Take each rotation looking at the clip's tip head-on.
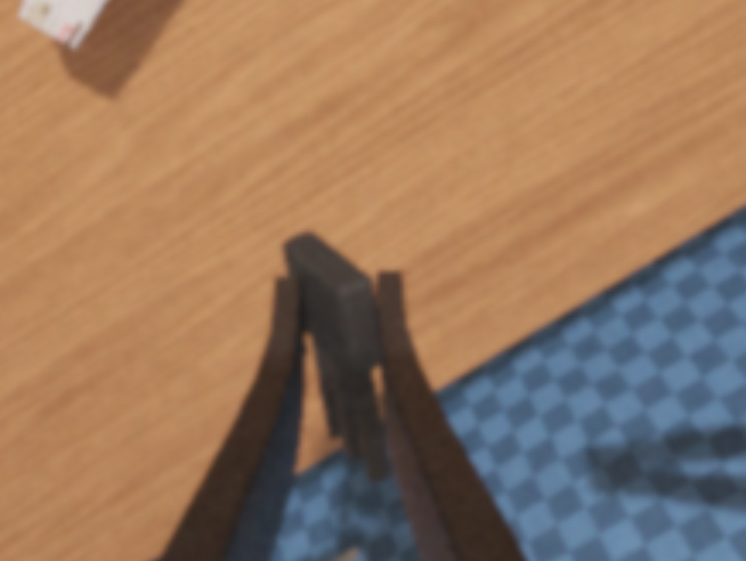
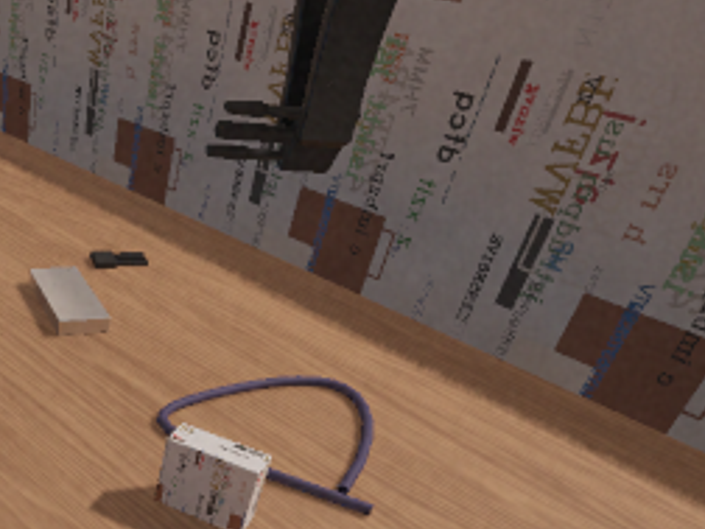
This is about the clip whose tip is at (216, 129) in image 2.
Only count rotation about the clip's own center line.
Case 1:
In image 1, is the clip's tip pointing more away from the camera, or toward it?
away
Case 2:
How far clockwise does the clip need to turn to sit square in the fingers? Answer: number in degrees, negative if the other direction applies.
-29
